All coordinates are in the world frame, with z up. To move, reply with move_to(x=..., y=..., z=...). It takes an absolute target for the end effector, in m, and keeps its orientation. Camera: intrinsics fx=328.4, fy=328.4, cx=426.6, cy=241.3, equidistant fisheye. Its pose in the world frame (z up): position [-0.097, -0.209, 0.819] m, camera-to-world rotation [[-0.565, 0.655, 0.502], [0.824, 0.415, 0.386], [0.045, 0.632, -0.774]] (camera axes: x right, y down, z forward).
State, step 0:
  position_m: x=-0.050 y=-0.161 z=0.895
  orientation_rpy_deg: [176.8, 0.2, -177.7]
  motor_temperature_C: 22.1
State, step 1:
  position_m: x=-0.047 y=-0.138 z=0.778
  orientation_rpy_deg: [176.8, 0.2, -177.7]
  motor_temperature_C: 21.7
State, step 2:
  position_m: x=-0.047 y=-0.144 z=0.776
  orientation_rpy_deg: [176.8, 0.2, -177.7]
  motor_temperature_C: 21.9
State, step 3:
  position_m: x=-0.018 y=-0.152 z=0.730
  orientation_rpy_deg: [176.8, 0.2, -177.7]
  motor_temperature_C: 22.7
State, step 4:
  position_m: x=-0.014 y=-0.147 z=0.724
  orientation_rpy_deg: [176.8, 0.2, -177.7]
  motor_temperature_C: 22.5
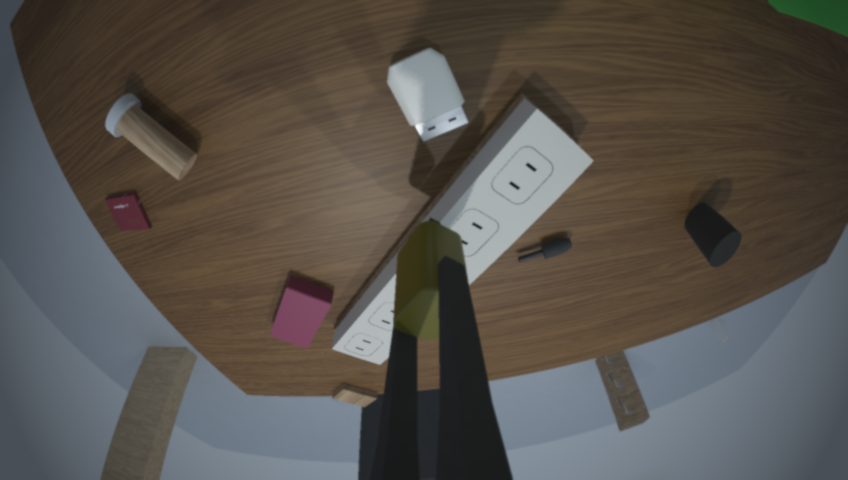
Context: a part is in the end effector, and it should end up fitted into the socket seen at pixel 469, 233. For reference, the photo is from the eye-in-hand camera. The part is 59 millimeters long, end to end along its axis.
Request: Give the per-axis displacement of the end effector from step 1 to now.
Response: x=0.033 y=-0.009 z=-0.054
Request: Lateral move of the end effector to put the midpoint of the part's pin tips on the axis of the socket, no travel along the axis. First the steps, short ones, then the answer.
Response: Now at x=-0.014 y=-0.147 z=0.724
Move by x=-0.009 y=0.021 z=0.000
x: -0.014 - 0.009 = -0.023
y: -0.147 + 0.021 = -0.126
z: 0.724 + 0.000 = 0.724
=> move_to(x=-0.023, y=-0.126, z=0.724)
